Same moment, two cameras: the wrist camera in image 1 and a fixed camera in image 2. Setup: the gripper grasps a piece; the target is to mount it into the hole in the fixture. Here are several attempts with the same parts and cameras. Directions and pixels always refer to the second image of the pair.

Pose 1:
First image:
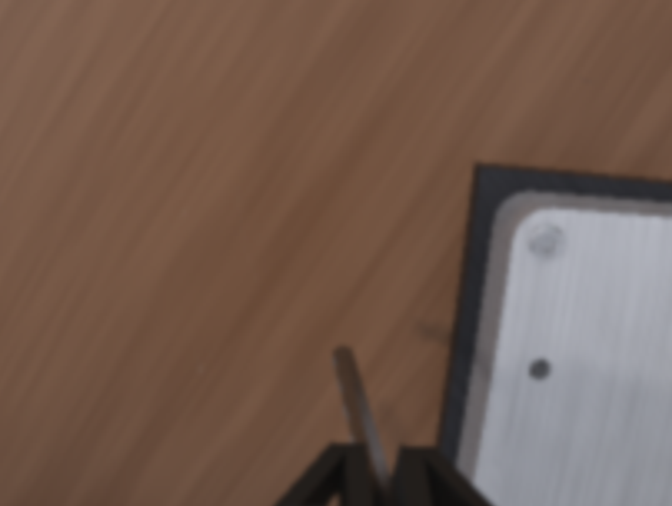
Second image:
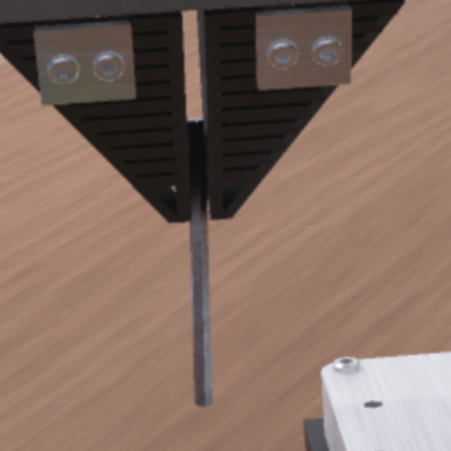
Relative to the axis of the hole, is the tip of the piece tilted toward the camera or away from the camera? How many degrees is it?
toward, 1 degree
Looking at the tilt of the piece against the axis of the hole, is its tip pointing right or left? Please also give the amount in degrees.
left, 2 degrees
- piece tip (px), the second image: [203, 404]
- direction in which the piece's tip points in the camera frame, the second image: [0.01, 0.96, 0.30]
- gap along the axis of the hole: 2.5 mm

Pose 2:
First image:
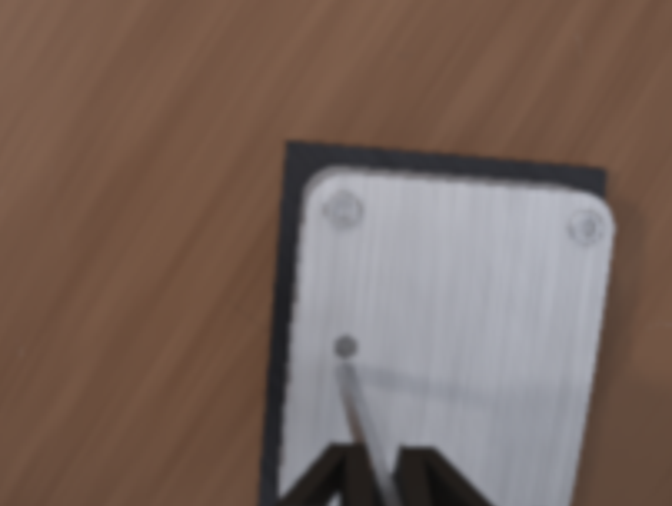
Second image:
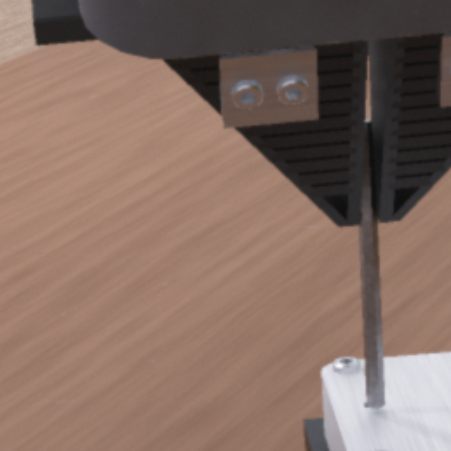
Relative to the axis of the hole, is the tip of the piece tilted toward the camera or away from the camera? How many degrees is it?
0 degrees
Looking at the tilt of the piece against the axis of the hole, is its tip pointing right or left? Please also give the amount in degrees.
0 degrees
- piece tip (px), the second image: [376, 405]
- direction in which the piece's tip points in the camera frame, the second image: [0.05, 0.95, 0.31]
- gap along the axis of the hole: 1.2 mm

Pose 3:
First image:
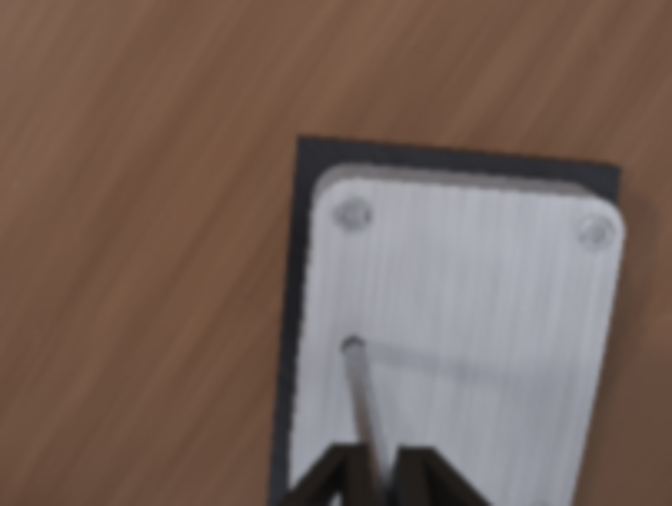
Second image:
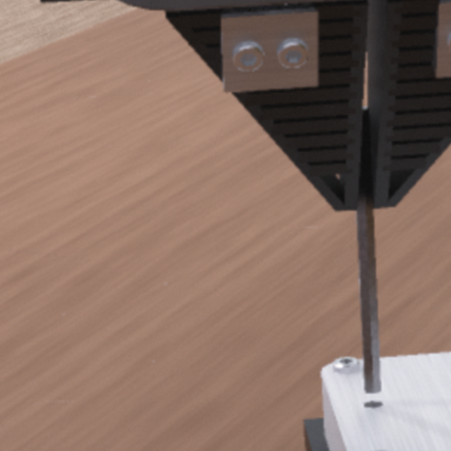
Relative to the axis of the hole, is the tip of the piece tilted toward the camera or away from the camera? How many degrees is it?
0 degrees
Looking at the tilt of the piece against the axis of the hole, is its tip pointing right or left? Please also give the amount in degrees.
0 degrees
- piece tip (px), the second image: [372, 391]
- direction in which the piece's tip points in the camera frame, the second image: [0.05, 0.95, 0.31]
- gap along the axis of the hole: 2.9 mm

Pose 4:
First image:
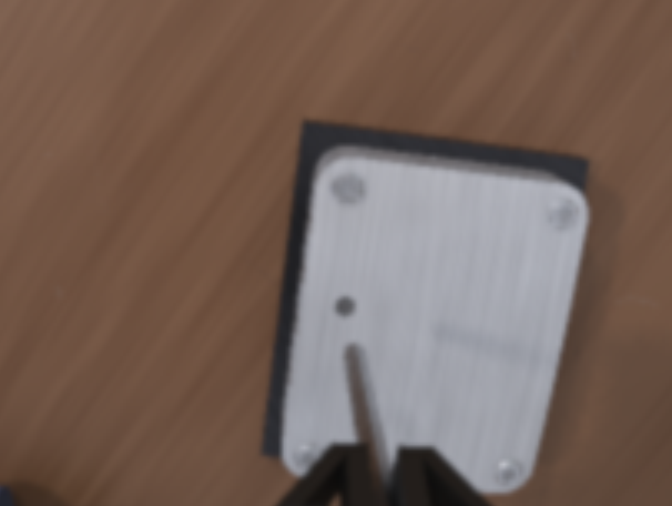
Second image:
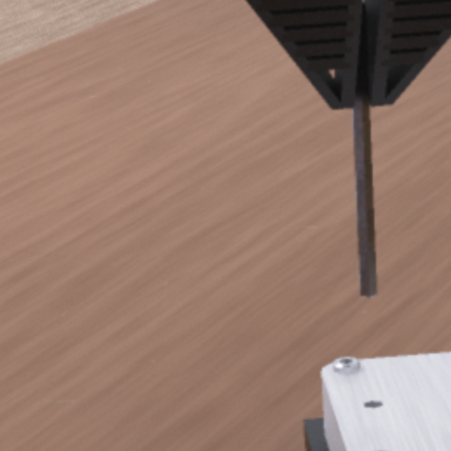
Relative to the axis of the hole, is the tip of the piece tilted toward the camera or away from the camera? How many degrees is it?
0 degrees
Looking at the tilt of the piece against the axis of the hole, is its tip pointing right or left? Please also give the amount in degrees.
0 degrees
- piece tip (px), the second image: [368, 295]
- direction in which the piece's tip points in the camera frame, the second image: [0.05, 0.95, 0.31]
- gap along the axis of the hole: 23.4 mm

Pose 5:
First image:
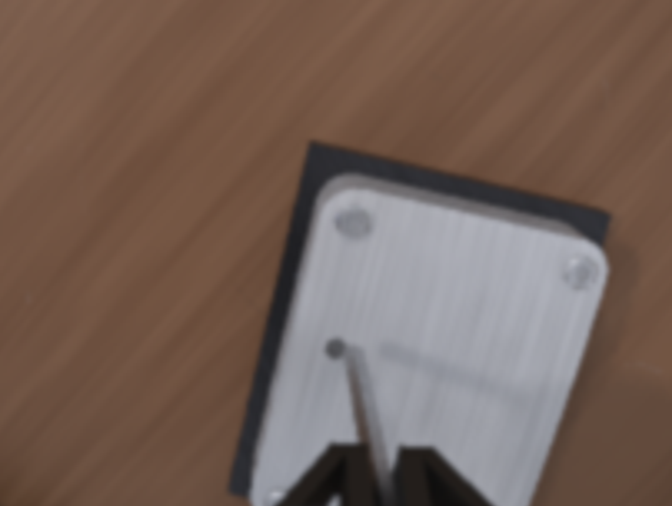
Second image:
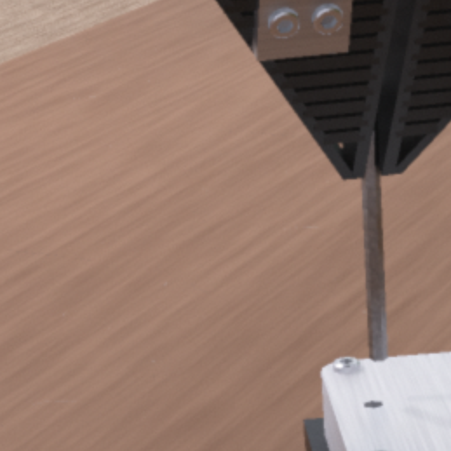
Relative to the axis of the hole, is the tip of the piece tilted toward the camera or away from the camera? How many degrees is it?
0 degrees
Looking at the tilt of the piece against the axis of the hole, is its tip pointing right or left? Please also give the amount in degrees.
0 degrees
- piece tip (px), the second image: [378, 359]
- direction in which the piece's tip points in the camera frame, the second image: [0.05, 0.95, 0.31]
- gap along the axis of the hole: 8.6 mm
